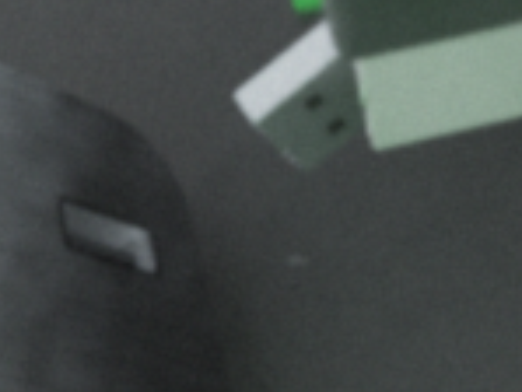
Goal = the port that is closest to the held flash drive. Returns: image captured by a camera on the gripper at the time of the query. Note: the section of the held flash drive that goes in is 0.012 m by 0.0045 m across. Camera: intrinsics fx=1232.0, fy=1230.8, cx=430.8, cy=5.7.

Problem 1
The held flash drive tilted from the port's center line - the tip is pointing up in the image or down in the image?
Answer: down

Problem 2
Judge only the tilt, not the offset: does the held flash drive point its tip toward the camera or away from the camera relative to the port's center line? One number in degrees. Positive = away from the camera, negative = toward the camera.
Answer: -19
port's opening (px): (109, 238)
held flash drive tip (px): (270, 136)
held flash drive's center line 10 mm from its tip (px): (348, 72)
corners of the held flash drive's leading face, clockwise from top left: (232, 94), (286, 147), (306, 175), (252, 123)
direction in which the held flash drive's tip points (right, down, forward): [-0.77, 0.63, -0.07]
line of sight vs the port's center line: 57°
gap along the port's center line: 22.0 mm
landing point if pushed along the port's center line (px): (110, 244)
